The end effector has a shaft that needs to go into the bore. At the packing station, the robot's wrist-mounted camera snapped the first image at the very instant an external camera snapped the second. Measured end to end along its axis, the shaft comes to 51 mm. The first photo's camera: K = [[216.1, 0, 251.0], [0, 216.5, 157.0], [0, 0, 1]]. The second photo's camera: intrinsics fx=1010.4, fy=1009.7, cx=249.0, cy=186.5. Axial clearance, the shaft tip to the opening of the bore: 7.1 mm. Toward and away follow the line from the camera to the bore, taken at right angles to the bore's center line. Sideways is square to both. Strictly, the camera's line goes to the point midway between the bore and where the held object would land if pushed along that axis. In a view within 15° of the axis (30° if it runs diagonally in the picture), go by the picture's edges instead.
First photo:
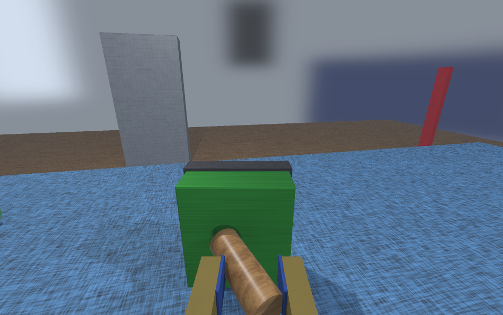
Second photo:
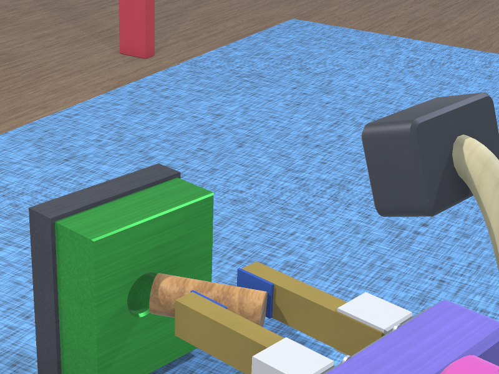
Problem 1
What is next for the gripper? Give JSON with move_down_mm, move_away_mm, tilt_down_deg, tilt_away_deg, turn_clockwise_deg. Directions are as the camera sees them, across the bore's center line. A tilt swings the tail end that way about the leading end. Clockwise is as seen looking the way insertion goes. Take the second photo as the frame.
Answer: {"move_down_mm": 2.8, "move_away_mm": 2.3, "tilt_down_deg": 17, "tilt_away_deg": -26, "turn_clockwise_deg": 0}
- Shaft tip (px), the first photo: [223, 241]
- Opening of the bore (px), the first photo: [225, 238]
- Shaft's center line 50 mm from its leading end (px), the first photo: [267, 310]
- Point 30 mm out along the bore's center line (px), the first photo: [219, 275]
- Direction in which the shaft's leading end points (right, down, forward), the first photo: [-0.51, -0.32, 0.80]
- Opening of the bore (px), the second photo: [145, 294]
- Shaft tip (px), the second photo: [155, 293]
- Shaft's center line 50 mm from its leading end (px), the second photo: [261, 312]
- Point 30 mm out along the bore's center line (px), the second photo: [190, 318]
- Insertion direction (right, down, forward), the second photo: [-0.74, -0.29, 0.61]
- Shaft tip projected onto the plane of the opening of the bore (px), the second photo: [145, 288]
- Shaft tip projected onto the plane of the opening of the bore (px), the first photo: [225, 234]
